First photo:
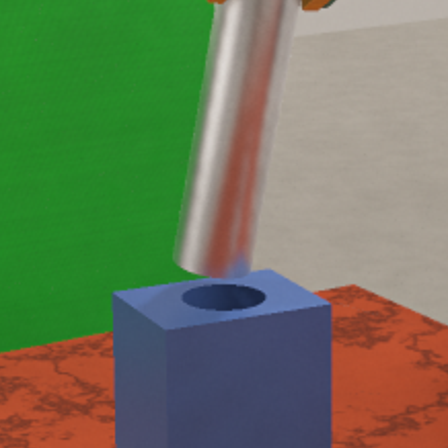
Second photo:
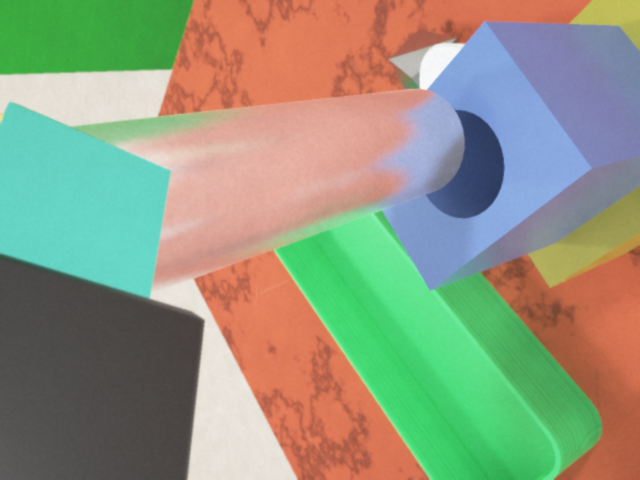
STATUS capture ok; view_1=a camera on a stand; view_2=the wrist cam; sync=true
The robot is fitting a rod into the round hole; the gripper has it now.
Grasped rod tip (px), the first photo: x=211, y=263
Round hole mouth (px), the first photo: x=223, y=297
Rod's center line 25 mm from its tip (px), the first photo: x=223, y=198
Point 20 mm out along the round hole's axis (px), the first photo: x=223, y=243
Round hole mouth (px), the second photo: x=457, y=165
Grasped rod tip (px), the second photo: x=416, y=142
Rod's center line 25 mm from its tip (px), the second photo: x=363, y=154
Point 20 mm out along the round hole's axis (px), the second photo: x=408, y=174
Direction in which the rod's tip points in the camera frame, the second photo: [0.63, -0.24, 0.74]
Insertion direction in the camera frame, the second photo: [0.76, -0.20, 0.61]
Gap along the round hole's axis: 0.010 m
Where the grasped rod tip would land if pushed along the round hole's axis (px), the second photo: x=440, y=138
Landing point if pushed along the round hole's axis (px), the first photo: x=212, y=289

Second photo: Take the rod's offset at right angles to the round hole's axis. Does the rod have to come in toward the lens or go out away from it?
in

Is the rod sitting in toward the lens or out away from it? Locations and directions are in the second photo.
out

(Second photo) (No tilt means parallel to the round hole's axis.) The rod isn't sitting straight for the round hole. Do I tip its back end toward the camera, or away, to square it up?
Away

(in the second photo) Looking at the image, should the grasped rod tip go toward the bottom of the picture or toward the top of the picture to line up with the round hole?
Down

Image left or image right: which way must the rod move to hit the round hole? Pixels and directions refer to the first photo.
Image right

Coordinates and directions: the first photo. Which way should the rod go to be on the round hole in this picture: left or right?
right
